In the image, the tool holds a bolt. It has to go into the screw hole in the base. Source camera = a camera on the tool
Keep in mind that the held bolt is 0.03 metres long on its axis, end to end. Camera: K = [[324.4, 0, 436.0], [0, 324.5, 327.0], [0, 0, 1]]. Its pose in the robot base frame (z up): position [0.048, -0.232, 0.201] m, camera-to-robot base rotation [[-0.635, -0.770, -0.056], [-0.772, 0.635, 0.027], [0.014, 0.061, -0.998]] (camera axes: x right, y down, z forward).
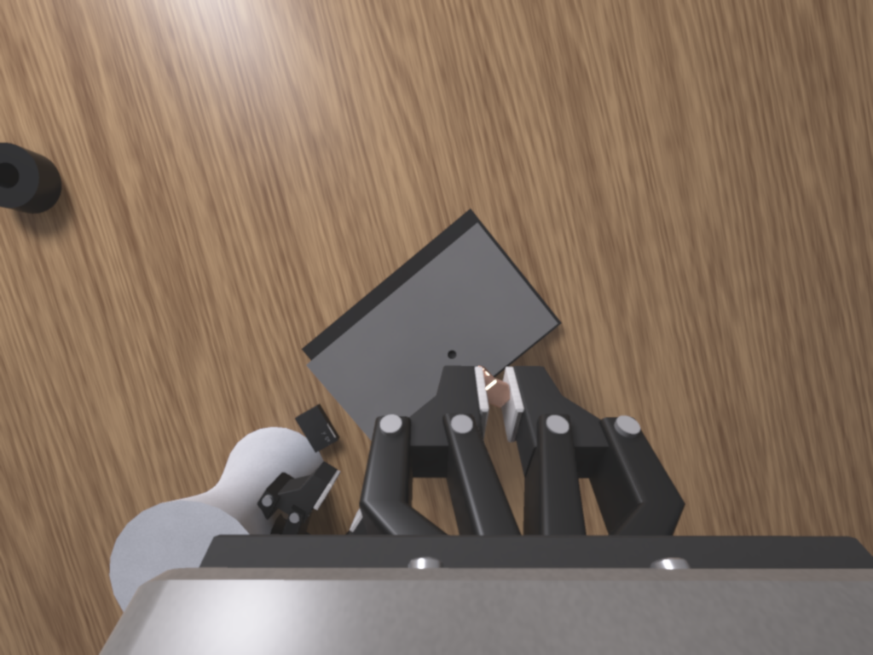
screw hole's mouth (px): (452, 354)
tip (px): (481, 371)
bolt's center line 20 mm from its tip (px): (491, 384)
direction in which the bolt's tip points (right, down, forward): [-0.01, -0.06, 1.00]
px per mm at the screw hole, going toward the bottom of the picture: 2.1
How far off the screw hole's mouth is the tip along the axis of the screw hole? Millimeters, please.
Hard to tell from nearly end-on: roughly 36 to 52 mm. A side view would settle it.
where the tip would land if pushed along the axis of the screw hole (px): (467, 353)
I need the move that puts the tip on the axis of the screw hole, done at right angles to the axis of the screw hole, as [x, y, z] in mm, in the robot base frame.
[4.3, 5.9, 0.0]
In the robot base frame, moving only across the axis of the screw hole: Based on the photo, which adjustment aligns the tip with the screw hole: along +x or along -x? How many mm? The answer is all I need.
4 mm +x
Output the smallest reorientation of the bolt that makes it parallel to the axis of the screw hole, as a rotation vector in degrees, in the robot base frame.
[0, -1, 0]
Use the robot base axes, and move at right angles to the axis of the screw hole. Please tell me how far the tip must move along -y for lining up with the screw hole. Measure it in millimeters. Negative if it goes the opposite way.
-6
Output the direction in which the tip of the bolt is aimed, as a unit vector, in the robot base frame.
[-0.01, 0.00, -1.00]
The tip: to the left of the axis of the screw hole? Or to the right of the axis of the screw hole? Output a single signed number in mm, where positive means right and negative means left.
+7
